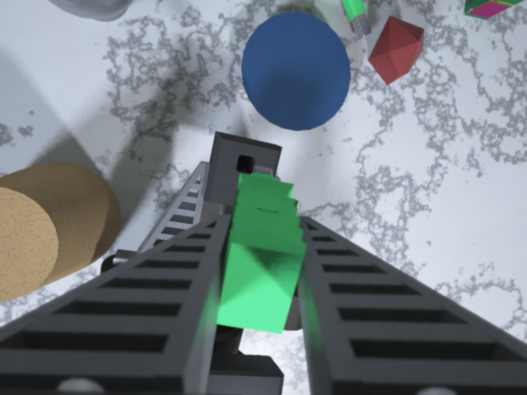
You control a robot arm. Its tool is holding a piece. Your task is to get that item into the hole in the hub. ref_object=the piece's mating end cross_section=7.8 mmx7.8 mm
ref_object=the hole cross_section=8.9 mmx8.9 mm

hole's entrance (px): (245, 164)
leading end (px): (261, 175)
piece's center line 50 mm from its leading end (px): (260, 227)
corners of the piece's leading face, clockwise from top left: (254, 164), (272, 168), (268, 185), (251, 182)
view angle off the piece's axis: 17°
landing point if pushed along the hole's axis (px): (248, 164)
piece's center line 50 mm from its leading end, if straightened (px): (300, 207)

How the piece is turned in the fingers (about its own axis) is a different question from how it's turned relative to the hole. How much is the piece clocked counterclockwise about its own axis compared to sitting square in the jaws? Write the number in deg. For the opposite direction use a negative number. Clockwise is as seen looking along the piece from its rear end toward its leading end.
-10

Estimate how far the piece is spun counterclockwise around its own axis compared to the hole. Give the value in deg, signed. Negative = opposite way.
+3

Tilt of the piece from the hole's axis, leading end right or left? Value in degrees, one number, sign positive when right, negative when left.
+13

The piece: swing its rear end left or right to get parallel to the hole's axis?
right

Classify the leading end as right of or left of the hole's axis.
right

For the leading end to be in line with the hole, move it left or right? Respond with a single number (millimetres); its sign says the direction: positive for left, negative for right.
+2

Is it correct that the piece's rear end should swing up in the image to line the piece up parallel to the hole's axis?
yes

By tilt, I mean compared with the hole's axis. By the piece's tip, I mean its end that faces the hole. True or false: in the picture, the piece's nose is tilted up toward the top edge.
True
